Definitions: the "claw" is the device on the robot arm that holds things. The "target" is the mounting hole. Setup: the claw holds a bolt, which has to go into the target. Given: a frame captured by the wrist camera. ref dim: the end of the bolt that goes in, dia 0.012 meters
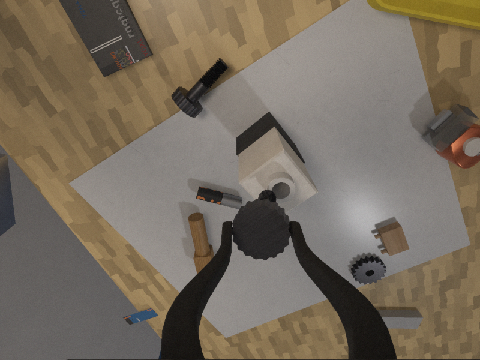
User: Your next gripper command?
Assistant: Tilt the bolt's tail end 6.2 degrees right and 14.2 degrees to the far side, pivoting on its tip. Shift the bolt 10 mm right and 1 mm to the near side. Then push it straight in.
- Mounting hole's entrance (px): [281, 190]
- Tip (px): [267, 197]
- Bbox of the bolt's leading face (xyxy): [258, 189, 276, 205]
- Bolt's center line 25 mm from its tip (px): [264, 211]
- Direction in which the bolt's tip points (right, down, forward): [0.17, -0.26, 0.95]
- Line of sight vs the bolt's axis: 19.1 degrees
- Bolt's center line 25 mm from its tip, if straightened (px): [271, 220]
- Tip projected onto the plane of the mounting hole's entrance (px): [266, 194]
